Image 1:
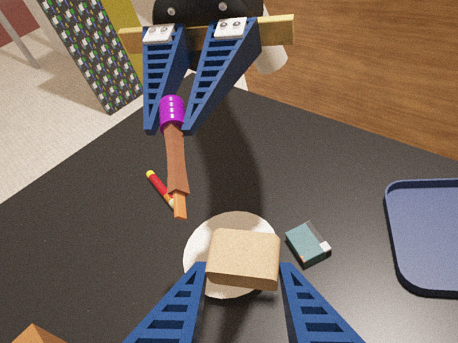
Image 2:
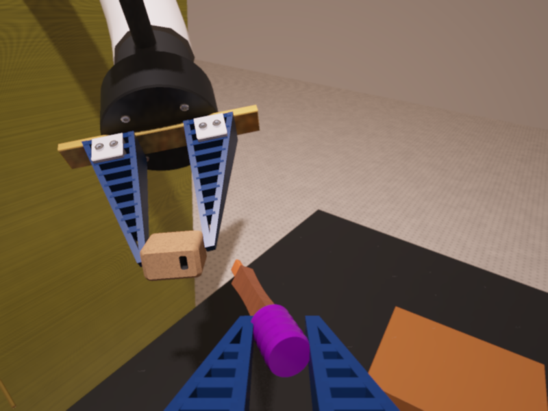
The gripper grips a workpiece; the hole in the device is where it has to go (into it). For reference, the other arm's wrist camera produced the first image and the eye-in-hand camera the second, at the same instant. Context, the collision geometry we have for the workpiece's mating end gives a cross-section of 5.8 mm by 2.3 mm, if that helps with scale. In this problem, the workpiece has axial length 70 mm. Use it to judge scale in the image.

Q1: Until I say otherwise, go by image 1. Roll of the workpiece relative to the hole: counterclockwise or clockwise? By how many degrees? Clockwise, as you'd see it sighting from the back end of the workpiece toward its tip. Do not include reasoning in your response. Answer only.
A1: clockwise, 32 deg
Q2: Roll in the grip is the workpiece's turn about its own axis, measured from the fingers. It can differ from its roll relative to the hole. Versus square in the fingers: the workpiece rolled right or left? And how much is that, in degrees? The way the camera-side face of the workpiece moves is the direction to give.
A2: left, 28 deg
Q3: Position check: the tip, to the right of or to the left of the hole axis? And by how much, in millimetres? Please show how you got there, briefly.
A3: Tip at (180, 218), hole at (232, 234)
Gap along the axis ≈ 5.6 mm
Pushed straight in, it lands at (177, 229)
Its miss has a component of 54.8 px left
Scale that way ≈ 2.34 px/mm
Offset = 54.8 / 2.34 = 23.4 mm
Answer: left, 23.4 mm
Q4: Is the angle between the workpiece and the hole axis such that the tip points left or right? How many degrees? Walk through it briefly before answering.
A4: Tip at (180, 218)
50 mm back along its center line: (173, 131)
If it were straight, that would be at (203, 132)
The difference has a component of 28.9 px left
At about 1.91 px/mm, that's 28.9 / 1.91 = 15.1 mm
Its back end leans asin(15.1 / 50) = 18° that way, so its tip points right
Answer: right, 18 deg
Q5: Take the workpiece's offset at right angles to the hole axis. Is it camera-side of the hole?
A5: No.
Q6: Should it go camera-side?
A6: Yes.
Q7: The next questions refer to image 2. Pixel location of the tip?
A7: (235, 265)
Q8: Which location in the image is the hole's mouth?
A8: (183, 262)
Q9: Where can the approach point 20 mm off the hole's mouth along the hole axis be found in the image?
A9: (174, 285)
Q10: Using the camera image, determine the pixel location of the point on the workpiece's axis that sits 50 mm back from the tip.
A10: (269, 321)
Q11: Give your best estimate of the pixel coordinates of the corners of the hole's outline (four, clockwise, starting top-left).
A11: (179, 256), (185, 256), (188, 268), (181, 269)
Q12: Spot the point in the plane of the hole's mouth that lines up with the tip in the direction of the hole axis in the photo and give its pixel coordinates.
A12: (236, 259)
